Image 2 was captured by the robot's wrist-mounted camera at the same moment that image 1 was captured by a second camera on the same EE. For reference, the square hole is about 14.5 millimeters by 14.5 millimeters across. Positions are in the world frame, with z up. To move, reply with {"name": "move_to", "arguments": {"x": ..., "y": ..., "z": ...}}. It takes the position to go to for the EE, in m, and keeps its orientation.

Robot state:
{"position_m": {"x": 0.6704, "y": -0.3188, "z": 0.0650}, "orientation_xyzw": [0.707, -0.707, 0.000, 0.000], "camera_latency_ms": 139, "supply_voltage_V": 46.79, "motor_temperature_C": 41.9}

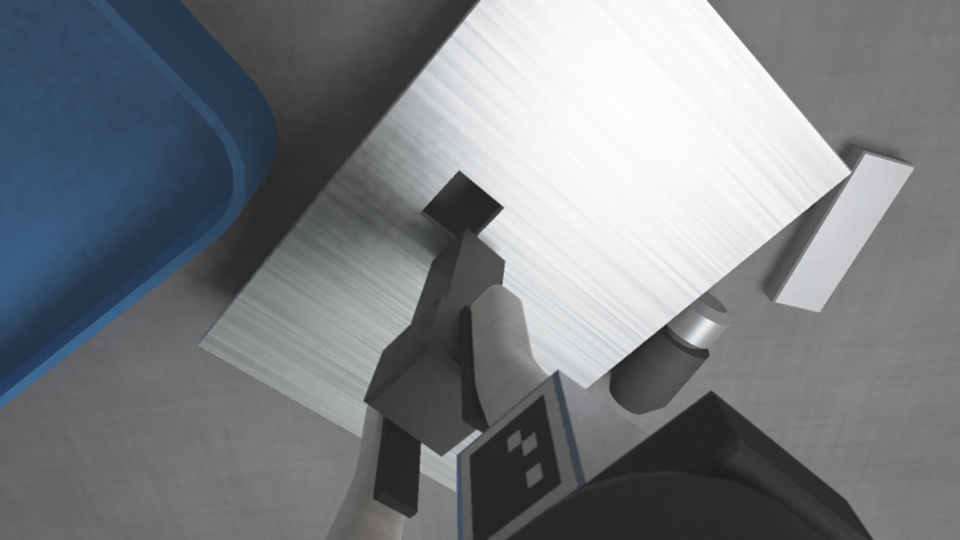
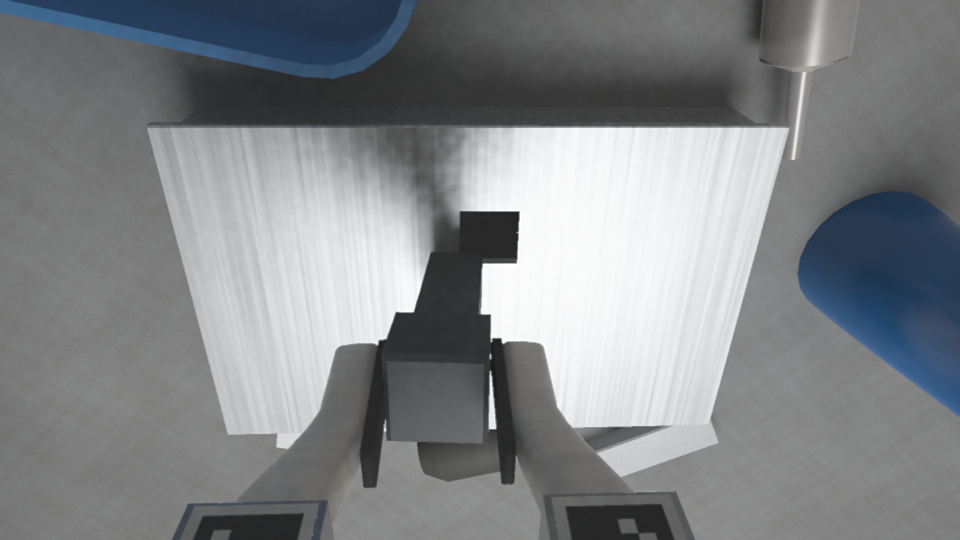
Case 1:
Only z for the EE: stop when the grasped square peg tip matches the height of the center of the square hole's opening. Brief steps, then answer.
Now at {"x": 0.6704, "y": -0.3188, "z": 0.0650}
Move by {"x": 0.0000, "y": 0.0000, "z": -0.0025}
x: 0.6704 + 0.0000 = 0.6704
y: -0.3188 + 0.0000 = -0.3188
z: 0.0650 - 0.0025 = 0.0625
Answer: {"name": "move_to", "arguments": {"x": 0.6704, "y": -0.3188, "z": 0.0625}}
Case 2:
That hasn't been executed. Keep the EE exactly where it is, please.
{"name": "move_to", "arguments": {"x": 0.6704, "y": -0.3188, "z": 0.0650}}
